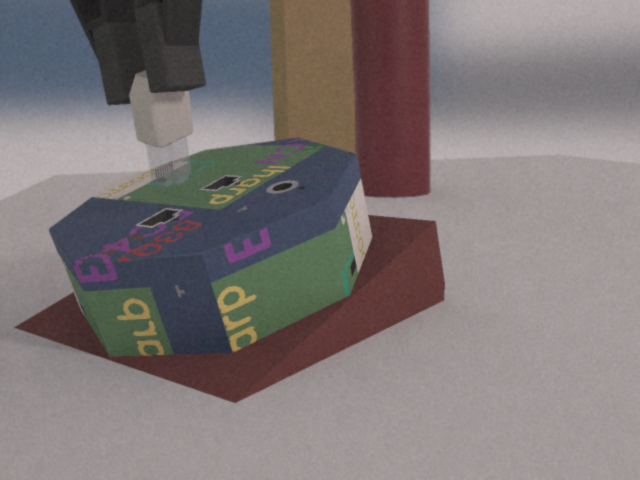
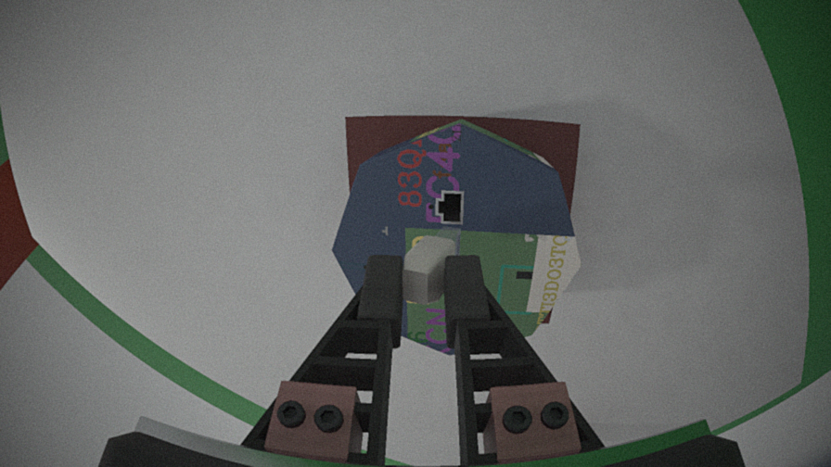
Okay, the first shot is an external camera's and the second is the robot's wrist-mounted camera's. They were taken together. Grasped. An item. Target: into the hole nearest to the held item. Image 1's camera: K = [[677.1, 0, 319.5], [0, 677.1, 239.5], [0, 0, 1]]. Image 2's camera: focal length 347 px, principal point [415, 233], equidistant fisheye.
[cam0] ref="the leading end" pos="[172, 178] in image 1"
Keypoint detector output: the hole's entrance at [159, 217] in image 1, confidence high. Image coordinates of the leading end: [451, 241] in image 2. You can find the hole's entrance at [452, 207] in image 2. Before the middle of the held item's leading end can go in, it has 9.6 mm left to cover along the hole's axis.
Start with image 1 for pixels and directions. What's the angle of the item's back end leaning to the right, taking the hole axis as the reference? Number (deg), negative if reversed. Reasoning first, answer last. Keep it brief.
Leading end at [172, 178]
20 mm back along its center line: [163, 121]
If it were straight, that would be at [153, 120]
The difference has a component of 8.6 px to the right
At about 3.2 px/mm, that's 8.6 / 3.2 = 2.7 mm
Its back end leans asin(2.7 / 20) = 8° that way, so its leading end points to the left
Final answer: +8

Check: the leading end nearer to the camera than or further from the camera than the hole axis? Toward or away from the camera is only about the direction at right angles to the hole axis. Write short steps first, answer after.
Image 1: leading end at [172, 178], hole at [159, 217]
Image 2: leading end at [451, 241], hole at [452, 207]
Let g be the gap along the axis, d the offset away from image 1's camera, and s the offset to the right in image 1
s ≈ 7.8 mm
In image 1 it looks 11.2 mm out along the axis: 0.95 g + 0.32 d - 0.01 s = 11.2
In image 2 it looks 2.3 mm across the axis (right is positive): 0.89 d - 0.46 s = 2.3
Solving: g = 9.6 mm, d = 6.6 mm
Final answer: further

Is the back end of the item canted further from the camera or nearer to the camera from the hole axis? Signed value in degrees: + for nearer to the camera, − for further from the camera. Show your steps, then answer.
Leading end at [172, 178]
20 mm back along its center line: [163, 121]
If it were straight, that would be at [153, 120]
The difference has a component of 2.5 px nearer to the camera
At about 0.63 px/mm, that's 2.5 / 0.63 = 4.0 mm
Its back end leans asin(4.0 / 20) = 12° that way, so its leading end points further from the camera
Final answer: +12
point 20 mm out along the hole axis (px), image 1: [140, 160]
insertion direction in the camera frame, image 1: [0.20, 0.89, 0.40]
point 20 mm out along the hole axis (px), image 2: [448, 226]
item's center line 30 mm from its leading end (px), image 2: [422, 277]
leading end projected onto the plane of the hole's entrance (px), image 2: [453, 231]
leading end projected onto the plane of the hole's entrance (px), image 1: [180, 204]

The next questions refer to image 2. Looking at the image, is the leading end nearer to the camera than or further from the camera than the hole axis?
further

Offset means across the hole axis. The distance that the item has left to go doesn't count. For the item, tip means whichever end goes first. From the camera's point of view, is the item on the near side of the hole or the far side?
The far side.

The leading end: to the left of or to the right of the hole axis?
right

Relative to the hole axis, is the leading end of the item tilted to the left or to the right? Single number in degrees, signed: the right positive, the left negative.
+14

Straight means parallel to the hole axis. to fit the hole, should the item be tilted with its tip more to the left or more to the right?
left
